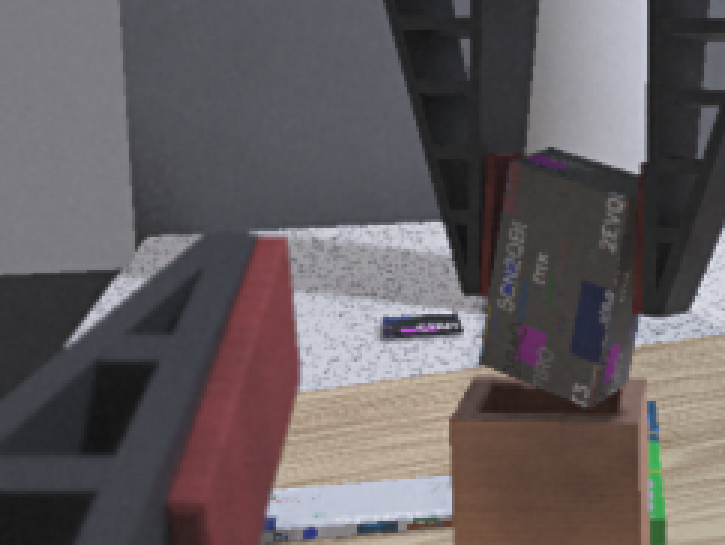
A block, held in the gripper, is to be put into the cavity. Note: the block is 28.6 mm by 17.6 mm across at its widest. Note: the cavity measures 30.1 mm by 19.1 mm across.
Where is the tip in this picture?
[553, 374]

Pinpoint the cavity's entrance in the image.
[551, 397]

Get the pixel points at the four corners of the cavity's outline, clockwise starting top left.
[492, 383], [622, 385], [615, 413], [478, 411]

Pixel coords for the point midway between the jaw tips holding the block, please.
[574, 304]

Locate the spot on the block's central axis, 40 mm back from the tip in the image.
[582, 205]

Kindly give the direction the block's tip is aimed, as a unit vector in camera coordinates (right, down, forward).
[-0.16, 0.95, 0.26]

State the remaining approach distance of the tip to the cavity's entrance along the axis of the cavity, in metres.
0.0057 m

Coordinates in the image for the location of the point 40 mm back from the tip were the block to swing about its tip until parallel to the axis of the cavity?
[548, 197]

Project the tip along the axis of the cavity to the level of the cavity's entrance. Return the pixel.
[554, 399]

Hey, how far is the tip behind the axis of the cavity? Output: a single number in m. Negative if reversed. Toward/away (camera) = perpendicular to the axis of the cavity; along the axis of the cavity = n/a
-0.0009

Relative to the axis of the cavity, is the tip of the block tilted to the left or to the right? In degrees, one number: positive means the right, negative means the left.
-10

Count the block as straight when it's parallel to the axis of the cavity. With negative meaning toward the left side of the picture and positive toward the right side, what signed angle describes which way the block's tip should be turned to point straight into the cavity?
+10°

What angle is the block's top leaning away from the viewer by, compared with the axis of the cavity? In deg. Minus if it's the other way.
-8

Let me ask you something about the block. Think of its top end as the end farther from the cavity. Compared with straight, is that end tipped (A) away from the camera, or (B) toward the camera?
B

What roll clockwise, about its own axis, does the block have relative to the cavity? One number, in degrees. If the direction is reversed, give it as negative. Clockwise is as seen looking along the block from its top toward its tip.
+22
